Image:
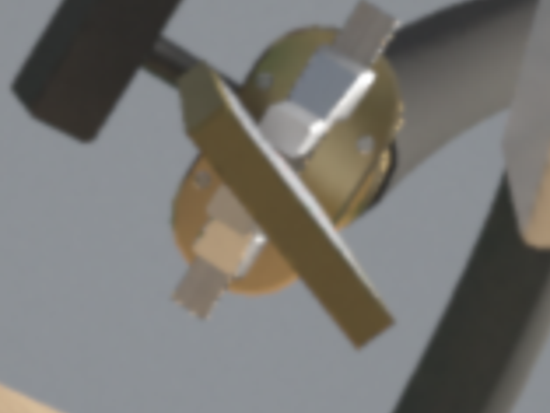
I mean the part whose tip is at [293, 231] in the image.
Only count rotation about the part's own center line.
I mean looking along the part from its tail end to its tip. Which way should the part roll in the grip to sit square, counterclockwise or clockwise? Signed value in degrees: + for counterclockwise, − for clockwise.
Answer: -20
